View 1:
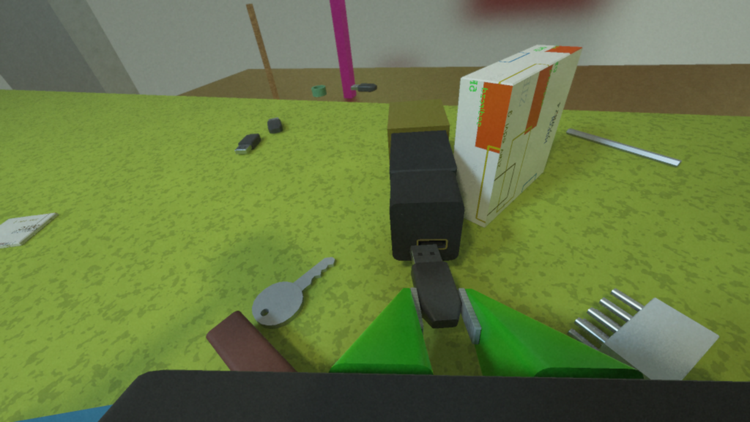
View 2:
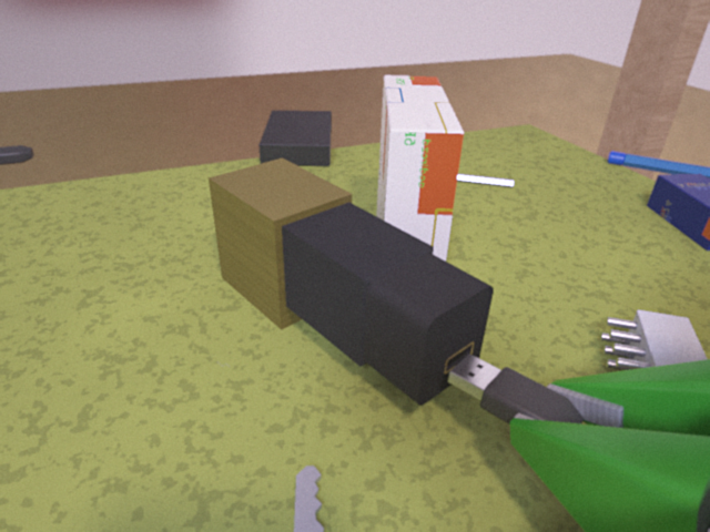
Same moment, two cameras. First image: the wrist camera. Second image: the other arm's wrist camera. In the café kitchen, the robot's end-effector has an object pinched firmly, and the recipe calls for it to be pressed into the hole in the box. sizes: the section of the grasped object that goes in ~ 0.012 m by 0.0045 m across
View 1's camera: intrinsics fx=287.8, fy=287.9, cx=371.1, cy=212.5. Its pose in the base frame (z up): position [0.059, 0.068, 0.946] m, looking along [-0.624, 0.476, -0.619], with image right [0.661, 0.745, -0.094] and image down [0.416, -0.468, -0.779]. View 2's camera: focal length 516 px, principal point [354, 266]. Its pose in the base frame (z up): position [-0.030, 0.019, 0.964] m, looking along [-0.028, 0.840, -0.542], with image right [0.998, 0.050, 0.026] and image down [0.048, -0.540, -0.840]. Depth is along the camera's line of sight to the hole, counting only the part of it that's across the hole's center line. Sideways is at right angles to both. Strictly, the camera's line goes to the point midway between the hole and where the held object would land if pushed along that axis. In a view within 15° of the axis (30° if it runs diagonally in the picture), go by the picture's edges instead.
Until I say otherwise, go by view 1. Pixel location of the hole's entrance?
[431, 244]
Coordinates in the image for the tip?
[423, 248]
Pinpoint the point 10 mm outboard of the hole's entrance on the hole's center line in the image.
[433, 260]
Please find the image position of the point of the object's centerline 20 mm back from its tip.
[433, 283]
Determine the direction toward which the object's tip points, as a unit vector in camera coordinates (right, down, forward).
[-0.07, -0.62, 0.78]
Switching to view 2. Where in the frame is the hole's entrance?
[459, 357]
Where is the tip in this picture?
[458, 367]
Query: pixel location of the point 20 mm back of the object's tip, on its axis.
[517, 399]
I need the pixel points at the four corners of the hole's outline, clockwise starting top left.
[447, 360], [472, 343], [470, 355], [445, 372]
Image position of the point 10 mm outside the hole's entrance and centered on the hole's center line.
[484, 374]
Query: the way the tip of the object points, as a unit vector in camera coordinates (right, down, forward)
[-0.76, -0.37, 0.54]
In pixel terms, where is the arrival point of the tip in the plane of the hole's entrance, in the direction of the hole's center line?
[451, 362]
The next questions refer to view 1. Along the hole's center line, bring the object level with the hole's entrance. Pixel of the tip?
[422, 243]
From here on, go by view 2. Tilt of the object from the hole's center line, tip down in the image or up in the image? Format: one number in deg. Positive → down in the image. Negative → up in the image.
6
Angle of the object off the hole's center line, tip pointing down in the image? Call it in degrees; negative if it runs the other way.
6
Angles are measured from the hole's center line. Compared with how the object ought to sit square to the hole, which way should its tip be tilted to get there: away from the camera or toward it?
Away from the camera
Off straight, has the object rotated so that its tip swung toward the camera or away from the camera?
Toward the camera
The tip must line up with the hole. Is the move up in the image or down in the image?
Up
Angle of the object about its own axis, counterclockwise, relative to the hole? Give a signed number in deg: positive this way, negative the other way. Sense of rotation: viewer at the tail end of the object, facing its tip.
-4
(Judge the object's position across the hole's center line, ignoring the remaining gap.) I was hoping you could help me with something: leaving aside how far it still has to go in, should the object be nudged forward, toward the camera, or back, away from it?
back
